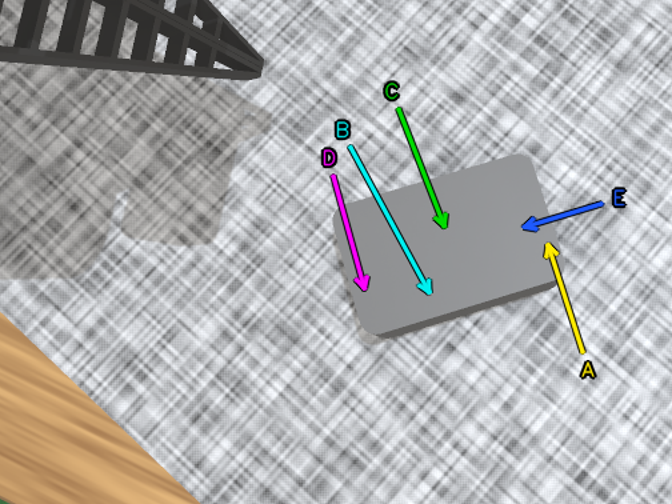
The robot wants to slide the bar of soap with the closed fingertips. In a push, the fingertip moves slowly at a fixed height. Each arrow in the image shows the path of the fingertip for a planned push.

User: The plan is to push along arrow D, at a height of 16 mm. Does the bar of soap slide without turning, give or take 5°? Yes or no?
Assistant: No
